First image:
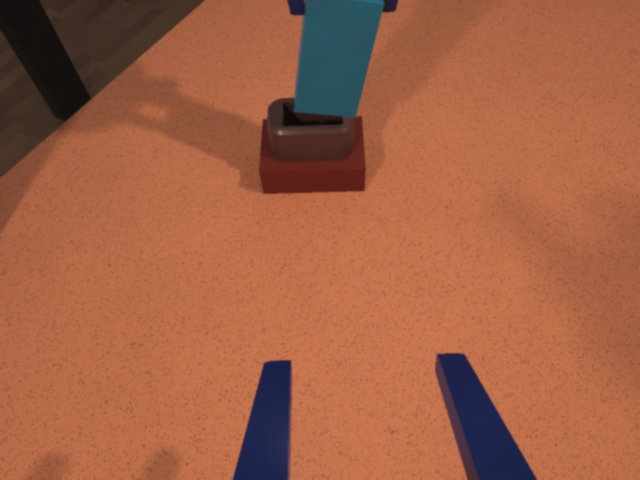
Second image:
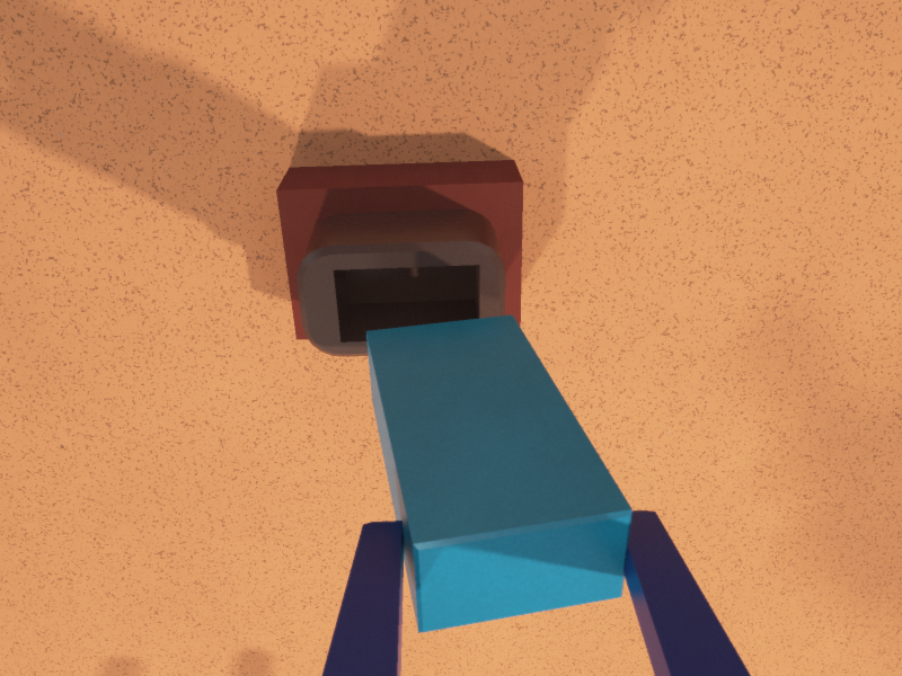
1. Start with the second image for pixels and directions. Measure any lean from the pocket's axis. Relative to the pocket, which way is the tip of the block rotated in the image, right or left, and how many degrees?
Left, 9.3 degrees

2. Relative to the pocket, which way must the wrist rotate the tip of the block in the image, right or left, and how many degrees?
Right, 9.3 degrees

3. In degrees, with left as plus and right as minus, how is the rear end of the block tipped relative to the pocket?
-9.3°

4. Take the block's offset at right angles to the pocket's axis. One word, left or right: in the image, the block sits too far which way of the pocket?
right

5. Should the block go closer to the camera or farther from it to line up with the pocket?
Closer
